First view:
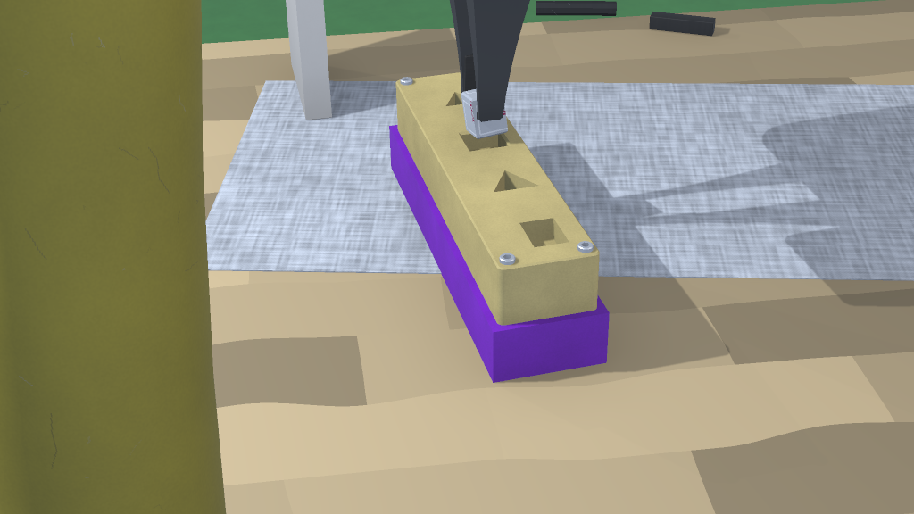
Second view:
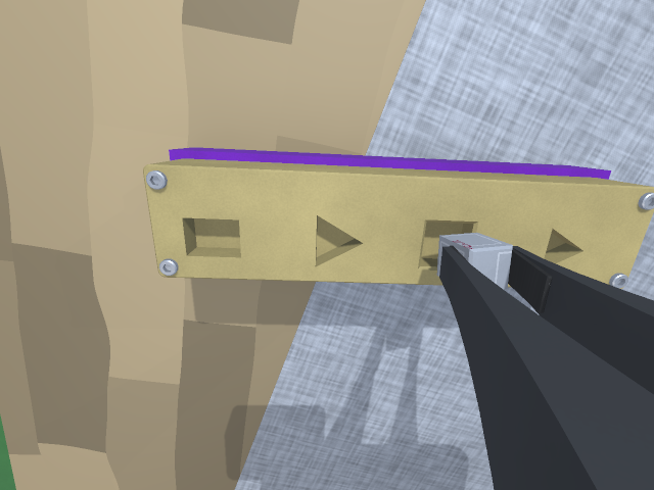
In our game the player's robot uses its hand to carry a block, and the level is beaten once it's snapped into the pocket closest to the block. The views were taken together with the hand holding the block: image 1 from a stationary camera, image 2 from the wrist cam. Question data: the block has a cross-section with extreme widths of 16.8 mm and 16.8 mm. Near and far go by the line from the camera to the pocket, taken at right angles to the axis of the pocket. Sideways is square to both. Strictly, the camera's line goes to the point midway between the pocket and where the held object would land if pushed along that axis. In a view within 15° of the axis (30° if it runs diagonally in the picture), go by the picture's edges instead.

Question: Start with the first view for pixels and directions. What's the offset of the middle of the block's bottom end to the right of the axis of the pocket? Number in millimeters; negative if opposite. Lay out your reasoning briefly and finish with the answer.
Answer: Leading end at x=487, y=132, pocket at x=484, y=138
Gap along the axis ≈ 2.0 mm
Pushed straight in, it lands at x=487, y=135
Its miss has a component of 2.4 px to the right
Scale that way ≈ 1.97 px/mm
Offset = 2.4 / 1.97 = 1.2 mm
Answer: 1.2
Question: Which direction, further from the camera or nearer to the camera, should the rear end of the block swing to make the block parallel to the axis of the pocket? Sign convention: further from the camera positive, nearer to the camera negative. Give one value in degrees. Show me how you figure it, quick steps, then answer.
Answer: Leading end at x=487, y=132
10 mm back along its center line: x=484, y=113
If it were straight, that would be at x=487, y=114
The difference has a component of 1.2 px further from the camera
At about 0.87 px/mm, that's 1.2 / 0.87 = 1.4 mm
Its rear end leans asin(1.4 / 10) = 8° that way, so its leading end points nearer to the camera
Answer: -8
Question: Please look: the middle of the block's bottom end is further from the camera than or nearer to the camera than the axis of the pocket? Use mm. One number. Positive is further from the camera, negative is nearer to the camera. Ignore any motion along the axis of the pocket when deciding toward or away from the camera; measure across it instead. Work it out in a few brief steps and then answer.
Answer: The first view: leading end at x=487, y=132, pocket at x=484, y=138
The second view: leading end at x=455, y=253, pocket at x=447, y=246
Let g be the gap along the axis, d the offset away from the first view's camera, and s the offset to the right in the first view
s ≈ 1.2 mm
In the first view it looks 3.4 mm out along the axis: 0.89 g + 0.45 d = 3.4
In the second view it looks 4.2 mm out along the axis: 0.49 g + 0.8 d + 0.34 s = 4.2
Solving: g = 2.1 mm, d = 3.5 mm
Answer: 3.5
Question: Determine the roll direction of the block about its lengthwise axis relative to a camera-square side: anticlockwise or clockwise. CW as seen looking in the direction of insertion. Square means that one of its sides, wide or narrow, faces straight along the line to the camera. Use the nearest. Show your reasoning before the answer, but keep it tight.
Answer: Across its leading end, its midline runs from x=473, y=135 to x=500, y=128
Square to the camera, that would run from x=472, y=134 to x=501, y=130
So it's rolled about 17° anticlockwise
Answer: anticlockwise
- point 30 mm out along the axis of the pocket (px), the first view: x=484, y=84
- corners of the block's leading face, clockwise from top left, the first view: x=468, y=131, x=496, y=125, x=505, y=132, x=478, y=139
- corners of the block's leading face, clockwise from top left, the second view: x=440, y=236, x=473, y=234, x=470, y=268, x=438, y=271
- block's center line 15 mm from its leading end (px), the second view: x=479, y=265
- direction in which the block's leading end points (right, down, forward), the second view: [-0.20, -0.24, 0.95]
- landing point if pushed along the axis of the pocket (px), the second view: x=453, y=251
